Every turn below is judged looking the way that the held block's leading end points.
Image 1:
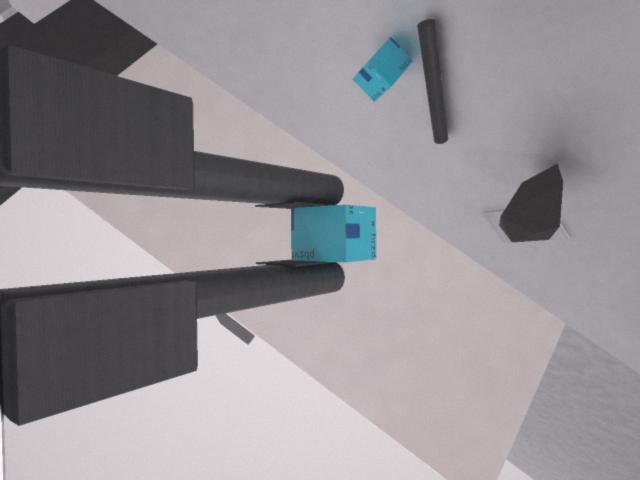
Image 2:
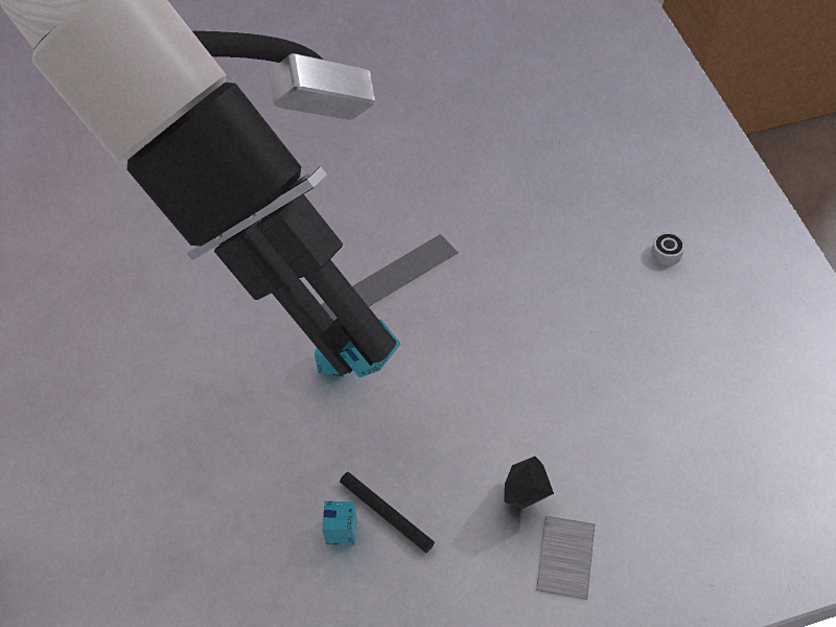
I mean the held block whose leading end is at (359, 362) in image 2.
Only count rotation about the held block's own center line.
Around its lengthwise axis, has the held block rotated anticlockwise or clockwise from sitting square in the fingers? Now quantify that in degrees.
0 degrees

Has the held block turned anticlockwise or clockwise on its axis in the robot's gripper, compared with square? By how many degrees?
0 degrees
